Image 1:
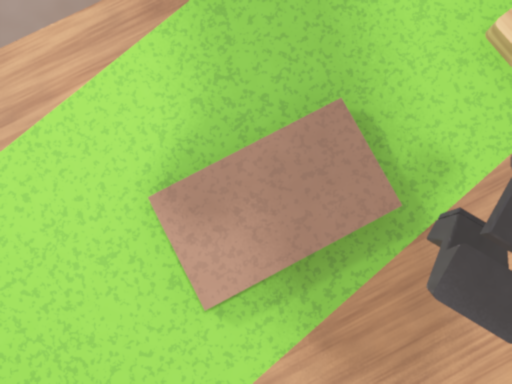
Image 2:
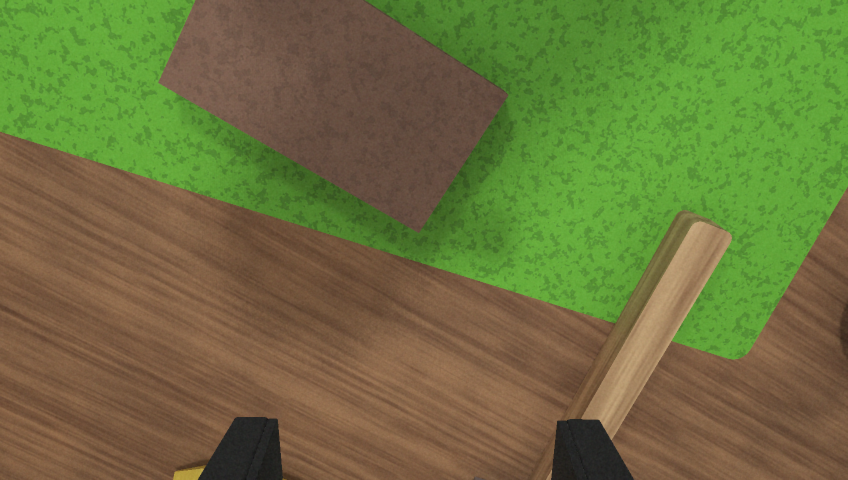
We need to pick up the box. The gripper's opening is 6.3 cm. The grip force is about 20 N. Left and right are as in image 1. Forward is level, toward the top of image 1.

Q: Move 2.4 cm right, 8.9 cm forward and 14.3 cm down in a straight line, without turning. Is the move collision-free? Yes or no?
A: Yes
